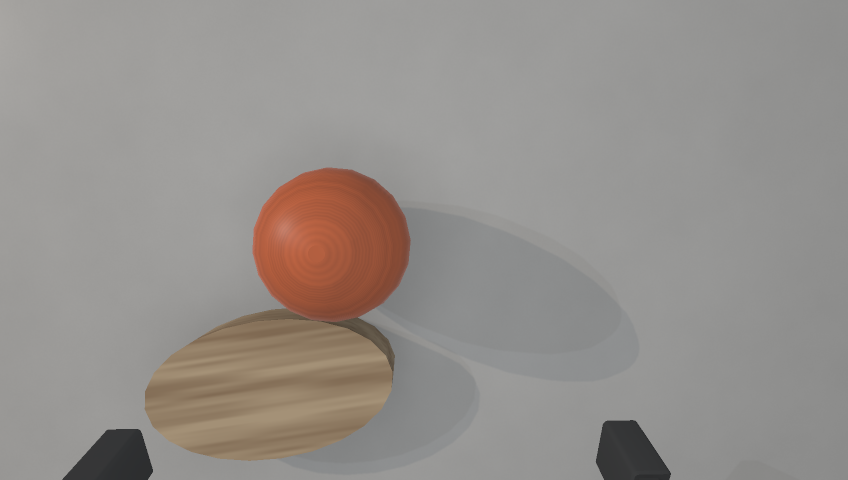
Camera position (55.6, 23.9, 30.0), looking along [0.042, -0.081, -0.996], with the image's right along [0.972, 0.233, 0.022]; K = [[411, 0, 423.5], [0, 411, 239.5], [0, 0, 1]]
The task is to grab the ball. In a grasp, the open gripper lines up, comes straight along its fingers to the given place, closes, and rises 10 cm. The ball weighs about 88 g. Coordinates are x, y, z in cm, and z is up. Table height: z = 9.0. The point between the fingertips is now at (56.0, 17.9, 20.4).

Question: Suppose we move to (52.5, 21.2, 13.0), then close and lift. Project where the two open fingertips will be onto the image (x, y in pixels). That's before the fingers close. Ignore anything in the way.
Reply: (193, 252) and (460, 250)

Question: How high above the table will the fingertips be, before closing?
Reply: 4.0 cm

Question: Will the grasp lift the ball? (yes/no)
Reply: yes
